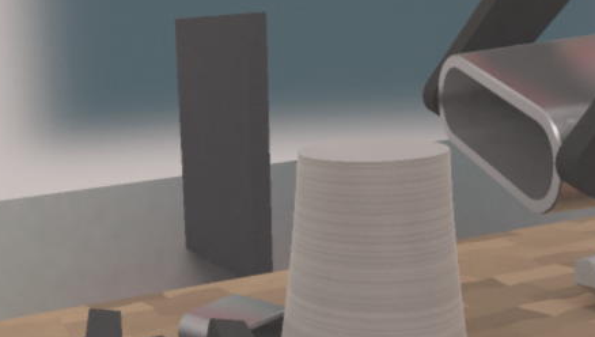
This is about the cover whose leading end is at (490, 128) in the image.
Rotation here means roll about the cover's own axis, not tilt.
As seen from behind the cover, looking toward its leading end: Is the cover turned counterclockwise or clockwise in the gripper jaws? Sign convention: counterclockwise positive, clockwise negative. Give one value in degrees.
7

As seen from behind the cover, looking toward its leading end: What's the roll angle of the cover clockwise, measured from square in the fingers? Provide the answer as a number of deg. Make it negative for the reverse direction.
-7

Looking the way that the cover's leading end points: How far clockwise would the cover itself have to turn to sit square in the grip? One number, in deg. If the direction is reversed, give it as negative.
7
